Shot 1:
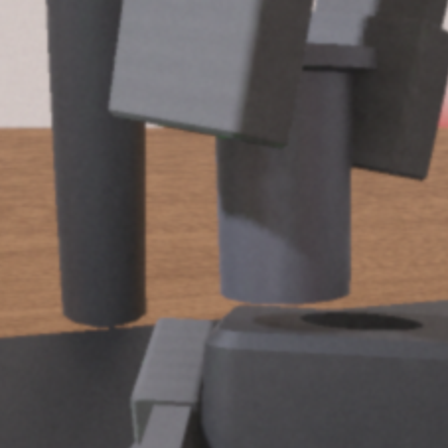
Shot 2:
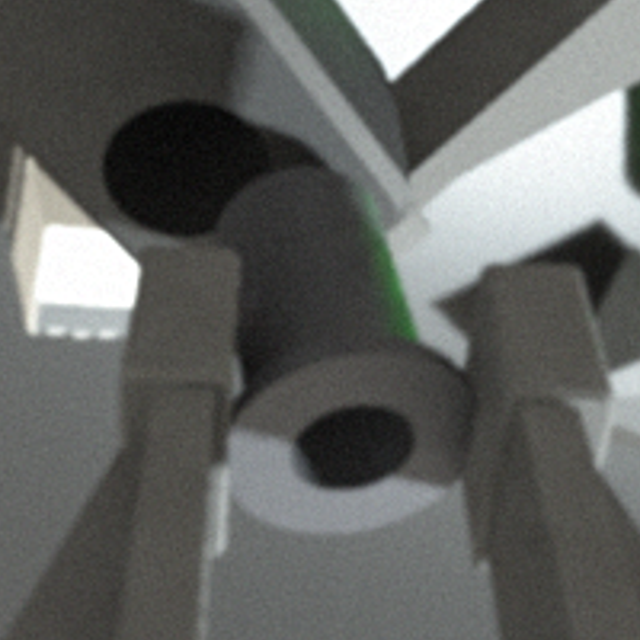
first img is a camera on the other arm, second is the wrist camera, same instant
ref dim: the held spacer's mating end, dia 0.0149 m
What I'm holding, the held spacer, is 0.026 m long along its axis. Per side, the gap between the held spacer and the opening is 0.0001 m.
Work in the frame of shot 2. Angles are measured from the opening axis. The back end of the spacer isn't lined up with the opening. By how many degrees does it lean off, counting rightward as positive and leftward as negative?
+5.9°
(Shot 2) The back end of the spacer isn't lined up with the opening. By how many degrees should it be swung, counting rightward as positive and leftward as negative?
-5.9°
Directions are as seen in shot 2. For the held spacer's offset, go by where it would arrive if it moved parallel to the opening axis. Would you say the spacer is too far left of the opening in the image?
No
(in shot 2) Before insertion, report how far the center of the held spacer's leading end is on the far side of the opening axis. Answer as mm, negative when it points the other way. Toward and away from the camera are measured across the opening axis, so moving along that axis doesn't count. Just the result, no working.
+4.9
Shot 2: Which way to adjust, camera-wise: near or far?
Near.
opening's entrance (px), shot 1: (361, 320)
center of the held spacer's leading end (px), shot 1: (285, 291)
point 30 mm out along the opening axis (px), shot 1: (377, 62)
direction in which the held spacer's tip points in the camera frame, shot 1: [0.00, 0.96, 0.29]
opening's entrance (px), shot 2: (186, 171)
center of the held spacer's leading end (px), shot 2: (297, 235)
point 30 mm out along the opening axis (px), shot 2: (188, 417)
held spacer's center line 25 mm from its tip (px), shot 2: (350, 439)
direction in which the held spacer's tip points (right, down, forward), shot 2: [-0.14, -0.69, 0.71]
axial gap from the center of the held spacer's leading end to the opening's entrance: 3.7 mm
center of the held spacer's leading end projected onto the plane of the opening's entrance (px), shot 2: (295, 209)
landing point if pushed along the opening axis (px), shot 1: (284, 323)
